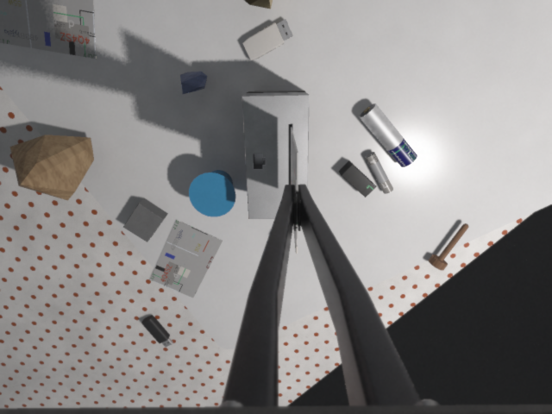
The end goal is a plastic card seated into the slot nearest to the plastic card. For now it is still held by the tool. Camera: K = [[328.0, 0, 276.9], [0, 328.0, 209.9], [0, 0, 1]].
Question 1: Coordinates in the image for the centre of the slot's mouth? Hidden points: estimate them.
(290, 160)

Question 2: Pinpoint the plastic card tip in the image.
(291, 164)

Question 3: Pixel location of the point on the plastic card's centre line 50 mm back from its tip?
(293, 184)

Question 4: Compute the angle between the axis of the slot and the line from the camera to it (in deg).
14°

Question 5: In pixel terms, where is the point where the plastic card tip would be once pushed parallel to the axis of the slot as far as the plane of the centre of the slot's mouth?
(290, 159)

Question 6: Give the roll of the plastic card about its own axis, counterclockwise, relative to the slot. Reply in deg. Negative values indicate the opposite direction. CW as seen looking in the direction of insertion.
0

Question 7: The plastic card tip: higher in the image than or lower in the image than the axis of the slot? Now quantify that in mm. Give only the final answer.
Higher, 0.9 mm

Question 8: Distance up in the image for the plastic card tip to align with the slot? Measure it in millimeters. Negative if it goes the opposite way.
-0.9
